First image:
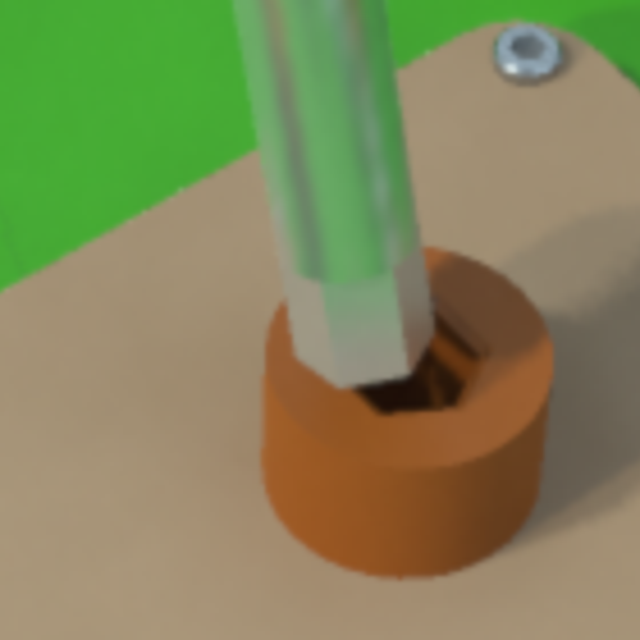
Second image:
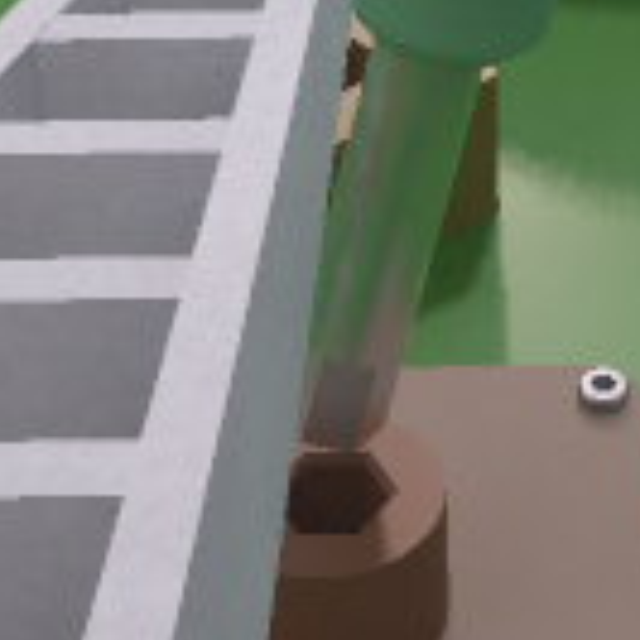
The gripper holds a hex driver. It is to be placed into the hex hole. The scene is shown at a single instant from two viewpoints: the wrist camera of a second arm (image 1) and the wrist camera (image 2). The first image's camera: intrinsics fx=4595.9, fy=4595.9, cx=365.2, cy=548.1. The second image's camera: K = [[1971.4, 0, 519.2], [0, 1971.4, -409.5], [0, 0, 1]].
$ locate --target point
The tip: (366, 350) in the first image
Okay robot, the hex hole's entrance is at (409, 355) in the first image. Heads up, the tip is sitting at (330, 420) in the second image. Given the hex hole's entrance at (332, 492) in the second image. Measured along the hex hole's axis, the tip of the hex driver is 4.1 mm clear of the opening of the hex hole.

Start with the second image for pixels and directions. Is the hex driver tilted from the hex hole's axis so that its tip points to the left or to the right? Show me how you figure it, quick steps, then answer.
Tip at (330, 420)
30 mm back along its center line: (405, 141)
If it were straight, that would be at (316, 133)
The difference has a component of 88.2 px to the right
At about 11.43 px/mm, that's 88.2 / 11.43 = 7.7 mm
Its top leans asin(7.7 / 30) = 15° that way, so its tip points to the left
Answer: Left
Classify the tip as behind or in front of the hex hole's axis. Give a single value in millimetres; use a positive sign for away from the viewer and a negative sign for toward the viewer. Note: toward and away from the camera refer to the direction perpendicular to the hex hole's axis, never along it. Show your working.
The second image: tip at (330, 420), hex hole at (332, 492)
The first image: tip at (366, 350), hex hole at (409, 355)
Let g be the gap along the axis, d the offset away from the second image's camera, and s the offset to the right in the second image
s ≈ 0.1 mm
In the second image it looks 6.0 mm out along the axis: 0.76 g + 0.65 d = 6.0
In the first image it looks 0.1 mm out along the axis: 0.64 g - 0.58 d + 0.51 s = 0.1
Solving: g = 4.1 mm, d = 4.4 mm
Answer: 4.4
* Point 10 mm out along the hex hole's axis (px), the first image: (415, 263)
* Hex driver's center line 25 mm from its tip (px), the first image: (318, 59)
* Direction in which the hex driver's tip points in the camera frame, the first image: [0.13, 0.75, 0.65]
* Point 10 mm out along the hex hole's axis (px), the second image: (328, 398)
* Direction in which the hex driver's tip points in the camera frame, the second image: [-0.25, 0.93, 0.27]
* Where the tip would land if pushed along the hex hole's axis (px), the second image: (332, 457)
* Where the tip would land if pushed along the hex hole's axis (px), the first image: (364, 387)
